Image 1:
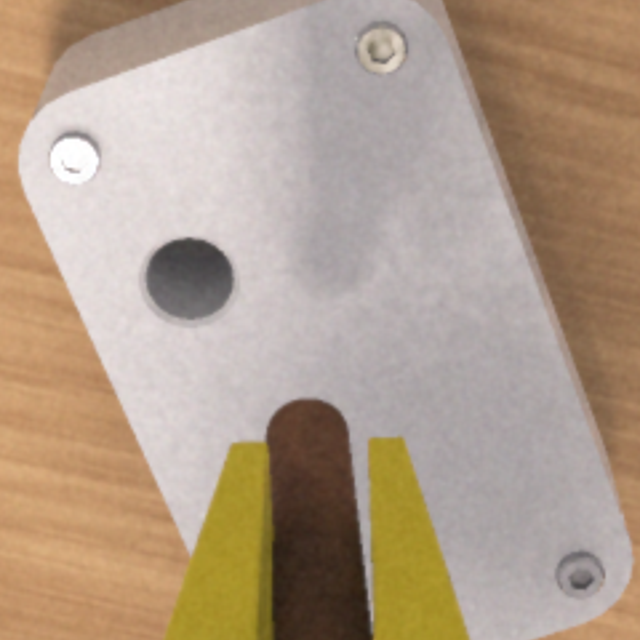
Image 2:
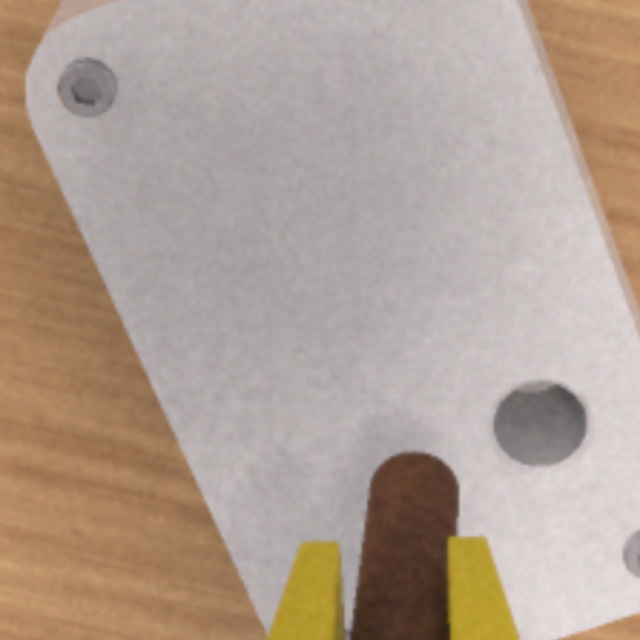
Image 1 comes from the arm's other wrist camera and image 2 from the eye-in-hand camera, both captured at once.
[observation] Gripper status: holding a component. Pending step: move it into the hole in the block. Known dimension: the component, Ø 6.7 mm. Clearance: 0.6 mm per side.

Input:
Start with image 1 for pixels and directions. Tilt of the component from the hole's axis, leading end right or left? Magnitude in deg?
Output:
Left, 3 degrees
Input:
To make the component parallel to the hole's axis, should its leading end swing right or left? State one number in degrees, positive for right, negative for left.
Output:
3
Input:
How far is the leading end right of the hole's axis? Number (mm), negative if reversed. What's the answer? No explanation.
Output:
11.1
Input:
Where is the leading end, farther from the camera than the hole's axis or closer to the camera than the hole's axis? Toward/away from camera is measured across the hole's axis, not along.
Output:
Farther
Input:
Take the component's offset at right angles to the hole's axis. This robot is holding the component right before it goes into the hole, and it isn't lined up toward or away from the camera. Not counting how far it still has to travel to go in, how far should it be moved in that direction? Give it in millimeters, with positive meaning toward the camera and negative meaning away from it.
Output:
+3.8 mm
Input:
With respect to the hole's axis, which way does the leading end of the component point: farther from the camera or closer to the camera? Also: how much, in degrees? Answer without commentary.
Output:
0 degrees
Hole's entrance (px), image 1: (189, 281)
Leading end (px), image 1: (307, 435)
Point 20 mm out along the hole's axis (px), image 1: (174, 375)
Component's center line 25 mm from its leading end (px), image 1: (320, 596)
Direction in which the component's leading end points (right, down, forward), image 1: [-0.07, -0.37, 0.92]
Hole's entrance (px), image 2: (540, 427)
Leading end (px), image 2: (414, 491)
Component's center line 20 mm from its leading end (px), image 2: (402, 628)
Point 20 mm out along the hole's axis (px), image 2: (555, 541)
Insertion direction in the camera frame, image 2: [-0.02, -0.40, 0.92]
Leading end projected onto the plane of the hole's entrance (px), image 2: (413, 375)
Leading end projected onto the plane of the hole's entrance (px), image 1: (309, 330)
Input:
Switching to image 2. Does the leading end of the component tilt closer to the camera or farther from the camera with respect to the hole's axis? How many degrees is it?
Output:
Farther, 1 degree
